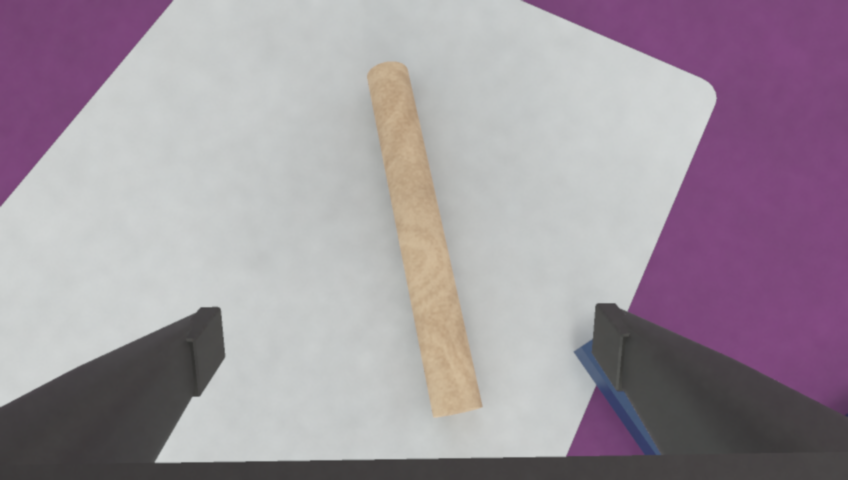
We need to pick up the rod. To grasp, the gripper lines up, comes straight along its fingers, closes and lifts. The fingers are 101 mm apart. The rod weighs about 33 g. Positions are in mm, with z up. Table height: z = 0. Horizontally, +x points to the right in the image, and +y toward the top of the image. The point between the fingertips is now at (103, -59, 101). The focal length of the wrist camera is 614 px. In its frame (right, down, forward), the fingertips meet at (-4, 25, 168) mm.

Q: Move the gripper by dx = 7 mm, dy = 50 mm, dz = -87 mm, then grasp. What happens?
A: It's held firmly, and lifts cleanly.

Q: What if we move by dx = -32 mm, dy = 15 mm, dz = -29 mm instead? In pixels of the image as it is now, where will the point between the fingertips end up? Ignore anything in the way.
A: (313, 303)

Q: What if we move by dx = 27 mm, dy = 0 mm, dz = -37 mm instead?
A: (491, 353)

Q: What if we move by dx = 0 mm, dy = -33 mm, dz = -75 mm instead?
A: (408, 458)

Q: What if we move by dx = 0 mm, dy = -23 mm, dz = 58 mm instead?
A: (407, 395)
